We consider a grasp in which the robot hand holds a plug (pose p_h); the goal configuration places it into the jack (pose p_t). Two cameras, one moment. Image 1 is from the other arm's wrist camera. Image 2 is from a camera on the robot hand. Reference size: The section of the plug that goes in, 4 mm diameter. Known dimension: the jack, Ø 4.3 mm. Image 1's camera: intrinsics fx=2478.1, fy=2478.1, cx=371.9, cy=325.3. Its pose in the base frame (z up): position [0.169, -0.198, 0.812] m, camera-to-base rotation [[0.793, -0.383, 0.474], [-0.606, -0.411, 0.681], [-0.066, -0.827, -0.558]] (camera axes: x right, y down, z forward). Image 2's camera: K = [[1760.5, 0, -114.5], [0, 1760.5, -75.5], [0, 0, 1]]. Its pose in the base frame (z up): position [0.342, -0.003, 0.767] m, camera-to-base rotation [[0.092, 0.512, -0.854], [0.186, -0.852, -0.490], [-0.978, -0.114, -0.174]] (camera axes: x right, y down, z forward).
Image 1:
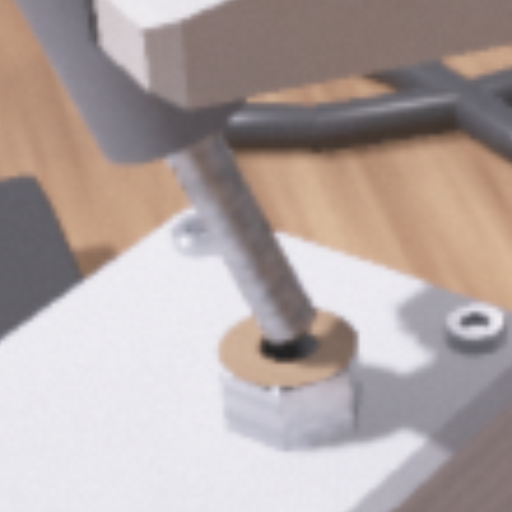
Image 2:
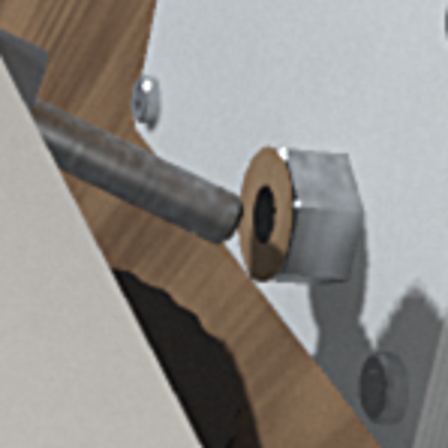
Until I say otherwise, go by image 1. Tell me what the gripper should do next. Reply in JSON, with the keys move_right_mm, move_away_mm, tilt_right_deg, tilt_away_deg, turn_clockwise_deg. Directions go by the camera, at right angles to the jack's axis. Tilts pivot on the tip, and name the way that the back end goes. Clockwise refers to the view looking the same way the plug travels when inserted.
{"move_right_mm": -0.5, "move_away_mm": 1.1, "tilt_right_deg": 20, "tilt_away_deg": -3, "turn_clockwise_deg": 0}
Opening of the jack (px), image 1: [288, 345]
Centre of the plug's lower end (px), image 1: [294, 329]
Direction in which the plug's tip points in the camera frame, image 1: [0.41, 0.77, 0.49]
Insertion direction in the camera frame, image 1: [0.07, 0.83, 0.56]
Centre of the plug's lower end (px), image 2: [233, 223]
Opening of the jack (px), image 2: [264, 214]
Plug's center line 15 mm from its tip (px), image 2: [50, 135]
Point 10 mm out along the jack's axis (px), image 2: [133, 202]
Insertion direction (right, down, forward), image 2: [0.98, 0.11, 0.17]
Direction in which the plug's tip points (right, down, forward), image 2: [0.90, 0.44, 0.05]
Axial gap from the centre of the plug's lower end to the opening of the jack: 2.0 mm
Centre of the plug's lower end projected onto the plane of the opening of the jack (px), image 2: [259, 225]
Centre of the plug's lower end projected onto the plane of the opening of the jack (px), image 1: [296, 353]
